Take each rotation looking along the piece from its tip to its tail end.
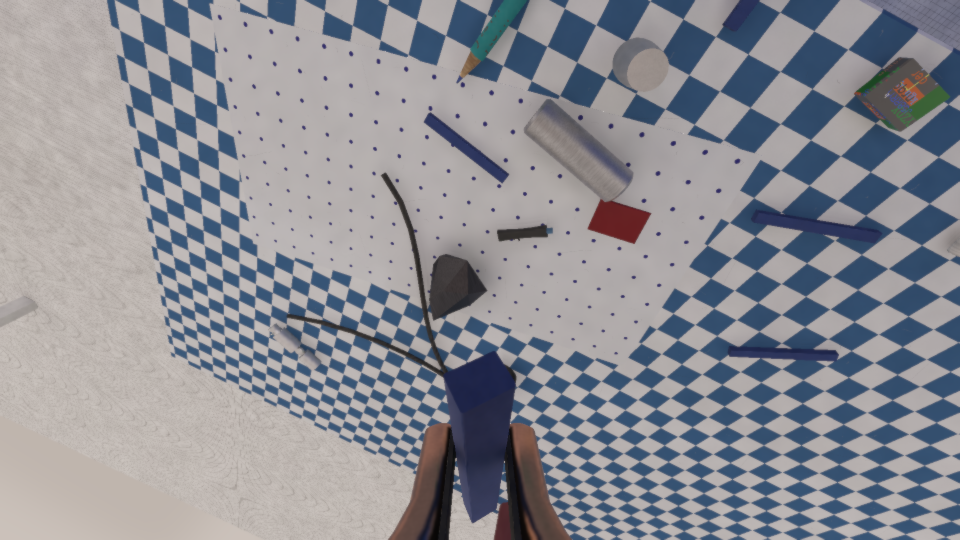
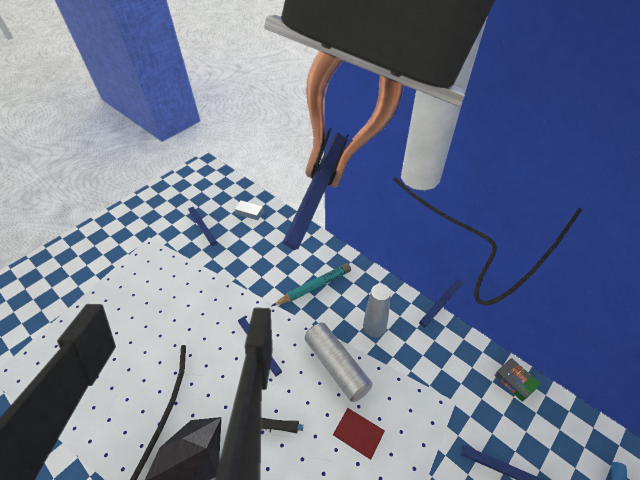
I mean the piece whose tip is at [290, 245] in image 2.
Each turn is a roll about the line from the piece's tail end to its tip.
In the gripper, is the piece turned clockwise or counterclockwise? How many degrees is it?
Clockwise, 27.3°
